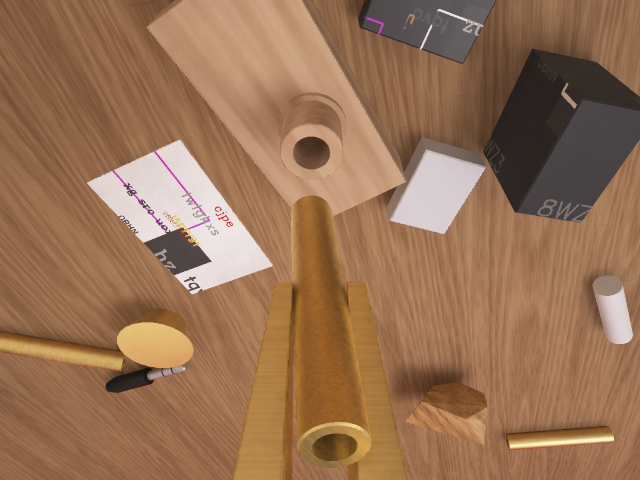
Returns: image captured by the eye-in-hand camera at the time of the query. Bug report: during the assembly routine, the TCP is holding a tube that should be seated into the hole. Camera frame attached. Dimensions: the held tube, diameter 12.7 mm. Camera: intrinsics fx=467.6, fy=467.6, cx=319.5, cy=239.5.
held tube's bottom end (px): [311, 213]
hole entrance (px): [311, 153]
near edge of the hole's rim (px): [311, 136]
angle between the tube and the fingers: 30.2°
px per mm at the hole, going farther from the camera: 2.5
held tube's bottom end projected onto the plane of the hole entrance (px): [312, 164]
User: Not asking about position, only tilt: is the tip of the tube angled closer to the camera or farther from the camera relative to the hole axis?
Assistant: farther
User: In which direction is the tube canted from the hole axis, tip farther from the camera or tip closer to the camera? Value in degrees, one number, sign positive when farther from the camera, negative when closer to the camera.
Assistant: 7.7
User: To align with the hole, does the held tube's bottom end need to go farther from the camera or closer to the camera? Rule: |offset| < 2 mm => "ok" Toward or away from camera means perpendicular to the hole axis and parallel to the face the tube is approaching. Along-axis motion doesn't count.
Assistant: closer
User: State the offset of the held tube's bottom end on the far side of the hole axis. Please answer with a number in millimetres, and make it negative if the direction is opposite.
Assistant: 4.4
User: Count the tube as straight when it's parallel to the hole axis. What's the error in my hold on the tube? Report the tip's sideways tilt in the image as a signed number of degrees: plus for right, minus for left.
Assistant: -3.5°
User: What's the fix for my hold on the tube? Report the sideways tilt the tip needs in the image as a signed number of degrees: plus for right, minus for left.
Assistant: 3.5°
